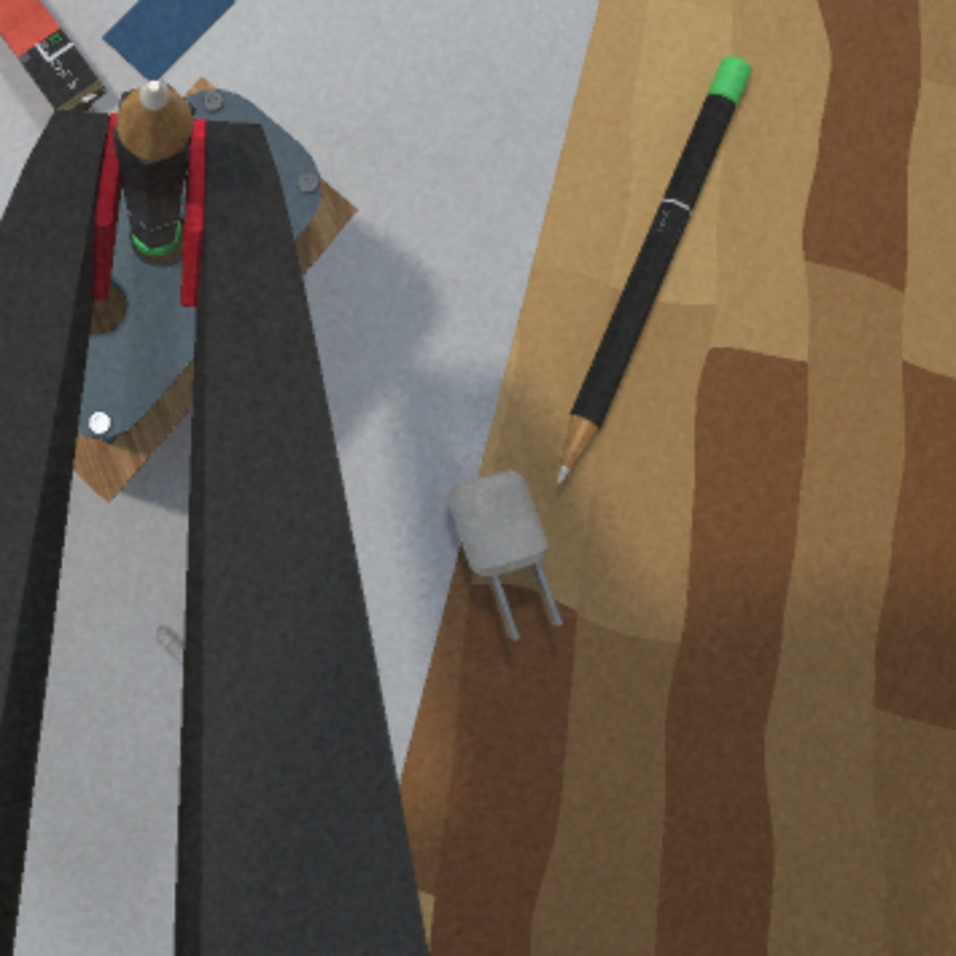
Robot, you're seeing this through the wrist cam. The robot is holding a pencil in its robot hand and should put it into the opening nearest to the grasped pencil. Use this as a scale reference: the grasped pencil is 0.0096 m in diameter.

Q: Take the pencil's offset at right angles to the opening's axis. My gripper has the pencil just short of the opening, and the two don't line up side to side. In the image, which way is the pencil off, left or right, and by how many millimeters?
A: Left, 1 mm
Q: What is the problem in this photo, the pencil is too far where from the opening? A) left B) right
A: A
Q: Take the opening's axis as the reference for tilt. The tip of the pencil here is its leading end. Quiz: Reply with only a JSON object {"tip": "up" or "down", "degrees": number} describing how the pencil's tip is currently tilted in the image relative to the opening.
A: {"tip": "up", "degrees": 4}
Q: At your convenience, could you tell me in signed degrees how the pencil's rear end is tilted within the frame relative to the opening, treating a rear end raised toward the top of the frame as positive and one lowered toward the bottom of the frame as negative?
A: -4°
